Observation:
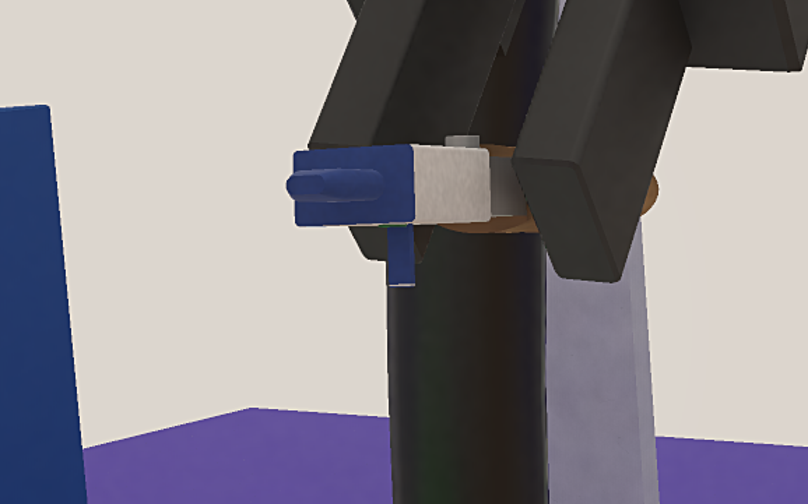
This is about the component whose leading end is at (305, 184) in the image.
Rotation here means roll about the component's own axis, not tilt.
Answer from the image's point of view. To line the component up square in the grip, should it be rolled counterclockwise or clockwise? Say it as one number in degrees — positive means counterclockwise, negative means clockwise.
-7

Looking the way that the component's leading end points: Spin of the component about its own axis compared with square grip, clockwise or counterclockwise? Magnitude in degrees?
7° clockwise

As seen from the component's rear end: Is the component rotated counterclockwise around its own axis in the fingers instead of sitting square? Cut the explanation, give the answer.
no

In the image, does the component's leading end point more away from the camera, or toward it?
toward

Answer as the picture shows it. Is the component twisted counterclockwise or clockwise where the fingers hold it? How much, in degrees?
7° counterclockwise
